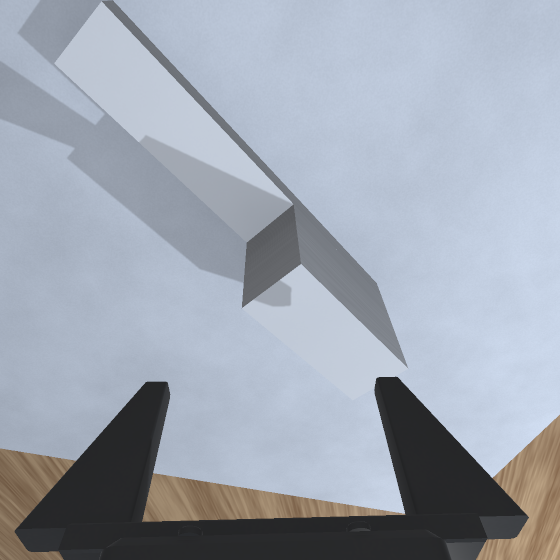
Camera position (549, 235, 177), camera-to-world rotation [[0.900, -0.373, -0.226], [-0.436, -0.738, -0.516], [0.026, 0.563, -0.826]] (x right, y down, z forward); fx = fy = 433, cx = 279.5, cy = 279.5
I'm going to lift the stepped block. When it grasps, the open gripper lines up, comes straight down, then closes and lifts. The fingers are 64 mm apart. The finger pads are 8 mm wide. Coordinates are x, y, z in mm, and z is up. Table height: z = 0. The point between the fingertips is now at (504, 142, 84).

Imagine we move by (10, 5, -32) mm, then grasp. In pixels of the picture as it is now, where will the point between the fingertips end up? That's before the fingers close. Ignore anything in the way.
(290, 302)

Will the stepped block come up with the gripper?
No.

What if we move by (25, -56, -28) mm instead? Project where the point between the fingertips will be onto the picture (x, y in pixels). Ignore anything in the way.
(385, 397)

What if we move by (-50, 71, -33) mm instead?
(29, 217)
